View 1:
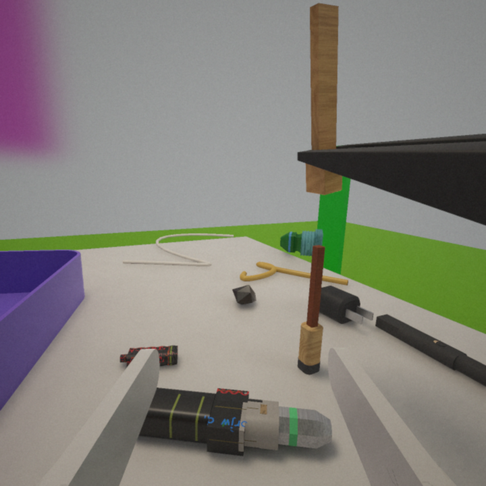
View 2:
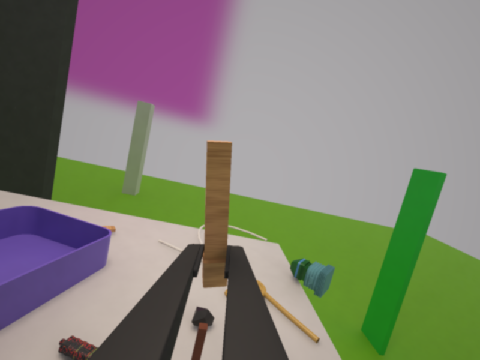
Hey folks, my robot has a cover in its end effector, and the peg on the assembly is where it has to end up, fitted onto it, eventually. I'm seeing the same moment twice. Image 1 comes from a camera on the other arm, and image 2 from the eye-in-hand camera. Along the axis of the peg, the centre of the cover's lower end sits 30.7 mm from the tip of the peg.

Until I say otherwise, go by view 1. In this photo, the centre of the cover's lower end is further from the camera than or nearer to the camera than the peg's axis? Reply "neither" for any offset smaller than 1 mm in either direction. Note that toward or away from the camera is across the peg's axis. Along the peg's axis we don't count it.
neither

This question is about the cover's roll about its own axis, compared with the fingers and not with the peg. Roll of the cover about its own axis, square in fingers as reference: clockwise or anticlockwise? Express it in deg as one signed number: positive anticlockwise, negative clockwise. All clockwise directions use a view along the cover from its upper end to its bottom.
+10

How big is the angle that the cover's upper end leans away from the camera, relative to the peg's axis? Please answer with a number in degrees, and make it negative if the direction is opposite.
-10

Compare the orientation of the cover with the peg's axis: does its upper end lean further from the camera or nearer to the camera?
Nearer

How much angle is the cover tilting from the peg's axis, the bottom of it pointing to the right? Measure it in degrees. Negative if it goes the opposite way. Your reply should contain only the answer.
+5

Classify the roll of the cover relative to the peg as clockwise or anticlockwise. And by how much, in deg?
Anticlockwise, 5°
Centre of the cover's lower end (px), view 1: [323, 191]
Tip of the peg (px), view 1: [318, 246]
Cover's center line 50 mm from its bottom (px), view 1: [324, 87]
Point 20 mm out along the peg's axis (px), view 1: [322, 210]
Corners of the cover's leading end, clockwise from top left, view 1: [305, 191], [322, 187], [342, 190], [324, 195]
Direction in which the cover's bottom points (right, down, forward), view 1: [0.10, 0.93, 0.37]
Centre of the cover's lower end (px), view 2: [214, 280]
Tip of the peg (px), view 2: [203, 326]
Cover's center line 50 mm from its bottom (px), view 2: [217, 199]
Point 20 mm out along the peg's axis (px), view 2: [210, 296]
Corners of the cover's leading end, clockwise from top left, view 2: [202, 273], [224, 272], [227, 286], [202, 288]
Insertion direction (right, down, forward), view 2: [-0.23, 0.96, 0.13]
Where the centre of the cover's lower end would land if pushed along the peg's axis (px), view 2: [203, 326]
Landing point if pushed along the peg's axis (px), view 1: [318, 246]

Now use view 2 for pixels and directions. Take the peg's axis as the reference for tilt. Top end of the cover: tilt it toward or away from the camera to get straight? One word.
away

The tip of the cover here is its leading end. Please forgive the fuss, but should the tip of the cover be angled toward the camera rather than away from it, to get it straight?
Yes

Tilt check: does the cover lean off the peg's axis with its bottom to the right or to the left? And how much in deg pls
Right, 10°
